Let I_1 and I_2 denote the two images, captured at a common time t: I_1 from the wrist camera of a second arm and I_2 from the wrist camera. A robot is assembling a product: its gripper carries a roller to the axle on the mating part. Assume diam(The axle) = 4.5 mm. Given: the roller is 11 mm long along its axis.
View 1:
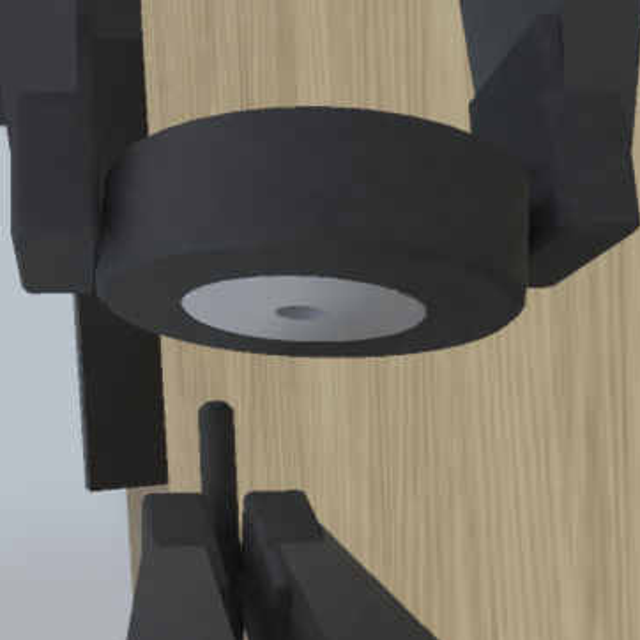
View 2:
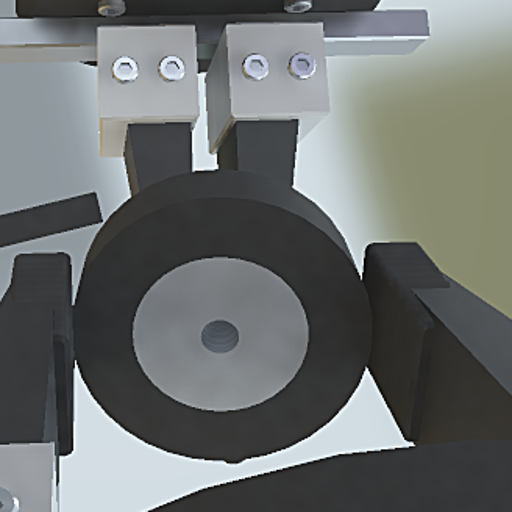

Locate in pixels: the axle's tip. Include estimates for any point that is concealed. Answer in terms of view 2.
(235, 457)
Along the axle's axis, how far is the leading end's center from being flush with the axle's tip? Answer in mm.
2.3 mm
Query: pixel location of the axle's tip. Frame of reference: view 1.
(215, 402)
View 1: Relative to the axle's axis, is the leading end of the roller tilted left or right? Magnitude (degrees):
Left, 7 deg
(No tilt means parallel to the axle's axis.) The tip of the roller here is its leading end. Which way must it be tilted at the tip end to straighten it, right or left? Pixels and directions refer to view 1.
right
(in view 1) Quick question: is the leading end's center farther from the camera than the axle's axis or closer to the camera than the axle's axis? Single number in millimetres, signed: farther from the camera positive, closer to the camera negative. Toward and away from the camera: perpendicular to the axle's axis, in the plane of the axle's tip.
-29.1
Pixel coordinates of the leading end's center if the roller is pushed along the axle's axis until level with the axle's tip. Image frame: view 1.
(302, 337)
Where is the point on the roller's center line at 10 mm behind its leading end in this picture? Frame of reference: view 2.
(219, 333)
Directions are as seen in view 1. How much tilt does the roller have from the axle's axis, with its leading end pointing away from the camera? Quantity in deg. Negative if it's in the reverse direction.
1
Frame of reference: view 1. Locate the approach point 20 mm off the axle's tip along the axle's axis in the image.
(208, 248)
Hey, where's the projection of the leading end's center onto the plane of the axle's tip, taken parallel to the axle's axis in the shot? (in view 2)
(214, 288)
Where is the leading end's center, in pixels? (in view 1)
(301, 313)
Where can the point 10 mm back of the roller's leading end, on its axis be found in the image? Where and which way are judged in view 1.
(308, 210)
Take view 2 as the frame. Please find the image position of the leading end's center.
(217, 296)
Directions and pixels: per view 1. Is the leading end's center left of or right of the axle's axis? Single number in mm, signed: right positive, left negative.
9.5
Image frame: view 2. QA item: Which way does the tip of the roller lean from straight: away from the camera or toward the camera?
The tip leans 4° away from the camera.
